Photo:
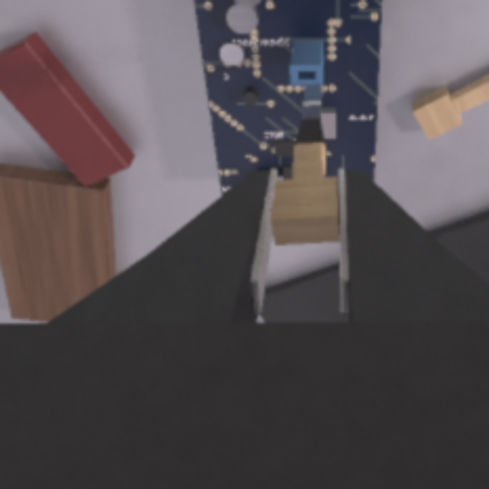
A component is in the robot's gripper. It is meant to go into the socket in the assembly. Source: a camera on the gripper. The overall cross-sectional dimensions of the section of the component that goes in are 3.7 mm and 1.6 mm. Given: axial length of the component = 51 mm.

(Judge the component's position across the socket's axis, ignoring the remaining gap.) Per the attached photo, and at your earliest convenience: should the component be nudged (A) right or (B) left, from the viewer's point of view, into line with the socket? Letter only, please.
B
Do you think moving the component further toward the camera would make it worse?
No
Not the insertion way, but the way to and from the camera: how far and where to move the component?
3 mm closer to the camera
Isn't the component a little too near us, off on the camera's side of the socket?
No
